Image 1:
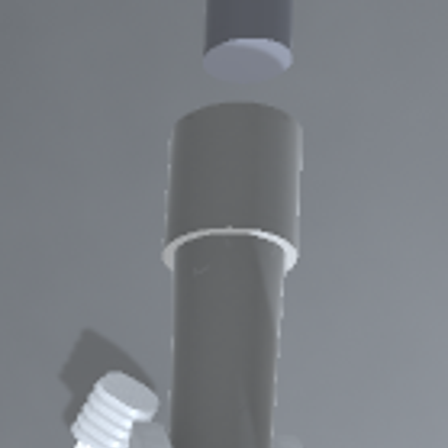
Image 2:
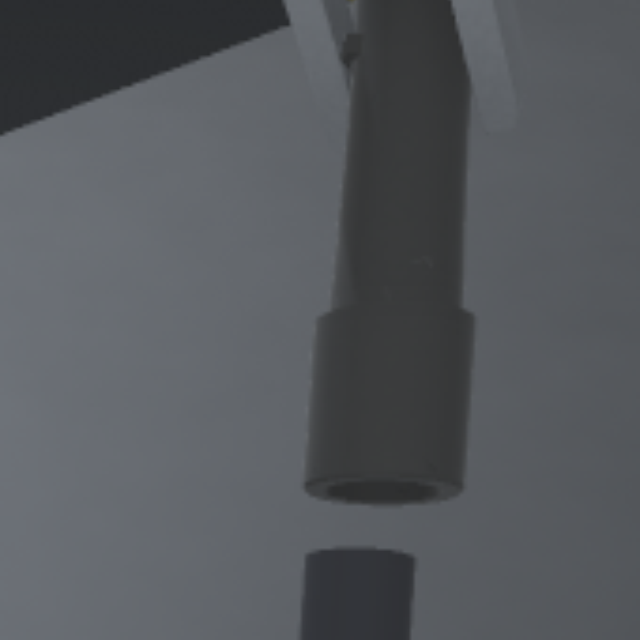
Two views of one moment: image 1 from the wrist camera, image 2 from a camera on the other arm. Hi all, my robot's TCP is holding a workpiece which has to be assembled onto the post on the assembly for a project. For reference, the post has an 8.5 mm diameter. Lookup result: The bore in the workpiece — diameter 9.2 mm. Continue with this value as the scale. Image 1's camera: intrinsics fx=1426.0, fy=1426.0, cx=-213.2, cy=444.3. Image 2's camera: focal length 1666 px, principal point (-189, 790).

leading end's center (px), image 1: (235, 133)
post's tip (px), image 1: (247, 61)
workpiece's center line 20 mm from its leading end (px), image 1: (226, 314)
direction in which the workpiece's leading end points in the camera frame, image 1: [0.14, -0.95, 0.29]
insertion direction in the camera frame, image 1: [0.12, -0.96, 0.26]
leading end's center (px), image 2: (382, 491)
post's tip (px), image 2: (359, 558)
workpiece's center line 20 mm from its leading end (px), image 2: (399, 249)
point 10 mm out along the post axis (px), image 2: (368, 436)
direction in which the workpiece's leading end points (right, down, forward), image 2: [-0.07, 1.00, 0.00]
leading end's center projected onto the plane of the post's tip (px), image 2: (377, 566)
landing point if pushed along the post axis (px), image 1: (237, 78)
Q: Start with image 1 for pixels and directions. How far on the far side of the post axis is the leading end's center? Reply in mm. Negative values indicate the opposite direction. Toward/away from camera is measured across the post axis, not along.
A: 3
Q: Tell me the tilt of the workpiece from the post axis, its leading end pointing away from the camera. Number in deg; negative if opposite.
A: 2
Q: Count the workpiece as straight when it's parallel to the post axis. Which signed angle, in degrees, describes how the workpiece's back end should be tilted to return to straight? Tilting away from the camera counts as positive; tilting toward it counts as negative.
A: +2°
